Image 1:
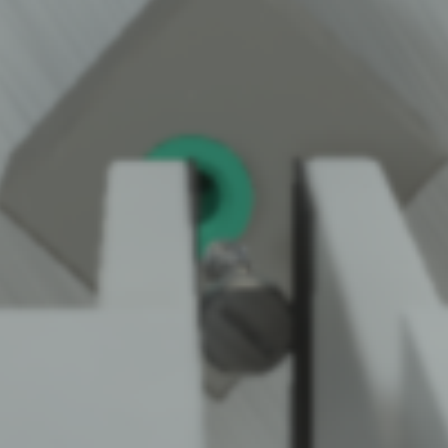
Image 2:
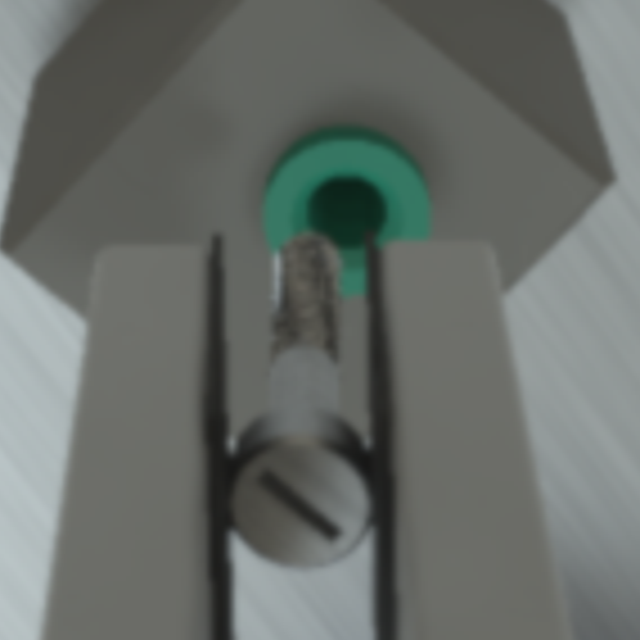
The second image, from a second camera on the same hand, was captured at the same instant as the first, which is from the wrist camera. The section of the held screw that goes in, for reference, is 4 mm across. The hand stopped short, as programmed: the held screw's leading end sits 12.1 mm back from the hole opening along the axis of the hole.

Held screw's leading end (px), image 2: [308, 262]

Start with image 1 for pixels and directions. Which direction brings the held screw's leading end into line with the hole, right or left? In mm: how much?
Left, 3 mm
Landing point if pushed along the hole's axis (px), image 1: [221, 234]
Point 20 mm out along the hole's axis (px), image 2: [358, 377]
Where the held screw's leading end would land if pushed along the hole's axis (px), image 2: [305, 174]
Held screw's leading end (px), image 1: [225, 261]

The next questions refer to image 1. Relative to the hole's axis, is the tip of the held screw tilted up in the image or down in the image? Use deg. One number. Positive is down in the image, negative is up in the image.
0

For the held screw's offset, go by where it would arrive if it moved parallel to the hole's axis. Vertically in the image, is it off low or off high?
Low

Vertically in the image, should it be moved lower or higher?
Higher
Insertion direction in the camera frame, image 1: [-0.01, -0.20, 0.98]

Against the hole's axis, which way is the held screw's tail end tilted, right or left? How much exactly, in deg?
Right, 2°

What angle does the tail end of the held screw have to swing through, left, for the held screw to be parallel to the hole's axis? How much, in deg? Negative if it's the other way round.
2
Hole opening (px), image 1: [191, 199]
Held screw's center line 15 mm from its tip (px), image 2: [303, 392]
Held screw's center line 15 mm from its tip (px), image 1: [237, 298]
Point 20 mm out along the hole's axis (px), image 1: [195, 241]
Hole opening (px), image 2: [347, 218]
